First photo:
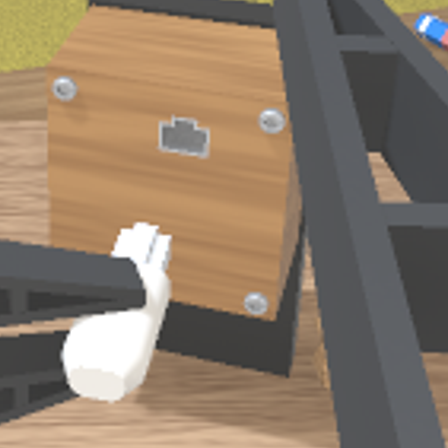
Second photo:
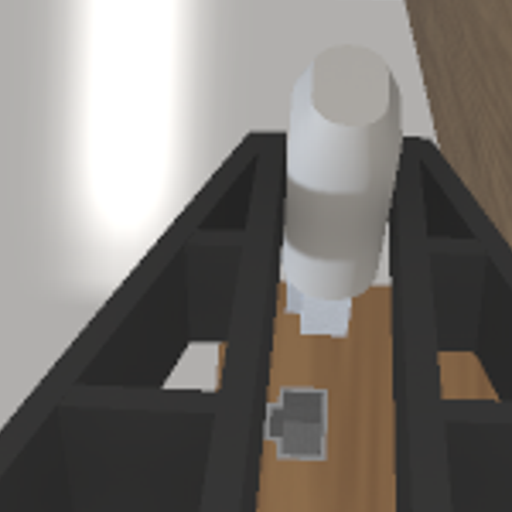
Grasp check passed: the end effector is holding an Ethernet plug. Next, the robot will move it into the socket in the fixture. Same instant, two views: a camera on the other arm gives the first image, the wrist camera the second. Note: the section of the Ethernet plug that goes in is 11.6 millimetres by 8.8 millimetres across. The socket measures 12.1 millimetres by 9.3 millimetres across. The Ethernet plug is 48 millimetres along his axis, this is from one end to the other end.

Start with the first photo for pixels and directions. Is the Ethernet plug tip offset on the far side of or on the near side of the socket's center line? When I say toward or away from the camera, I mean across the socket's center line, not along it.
far side
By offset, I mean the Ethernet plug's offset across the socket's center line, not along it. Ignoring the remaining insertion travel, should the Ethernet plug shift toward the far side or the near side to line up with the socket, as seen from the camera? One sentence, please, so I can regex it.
It should shift toward the near side.
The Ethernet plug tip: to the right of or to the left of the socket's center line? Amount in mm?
right, 2.7 mm
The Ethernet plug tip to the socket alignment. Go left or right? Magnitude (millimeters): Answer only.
left, 2.7 mm
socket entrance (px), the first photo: (183, 139)
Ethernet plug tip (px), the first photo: (146, 242)
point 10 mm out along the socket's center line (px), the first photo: (174, 158)
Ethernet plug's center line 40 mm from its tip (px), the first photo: (106, 356)
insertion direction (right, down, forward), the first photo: [0.31, -0.46, 0.83]
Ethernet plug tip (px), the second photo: (324, 300)
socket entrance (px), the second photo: (302, 423)
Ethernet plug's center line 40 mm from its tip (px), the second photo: (345, 129)
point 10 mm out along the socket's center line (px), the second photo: (303, 402)
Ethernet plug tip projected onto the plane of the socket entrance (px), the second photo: (316, 413)
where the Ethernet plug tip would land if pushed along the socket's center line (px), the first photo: (190, 148)
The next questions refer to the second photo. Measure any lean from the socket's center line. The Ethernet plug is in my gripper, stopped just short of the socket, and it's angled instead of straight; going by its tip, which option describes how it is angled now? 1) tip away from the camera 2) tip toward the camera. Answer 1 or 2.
2
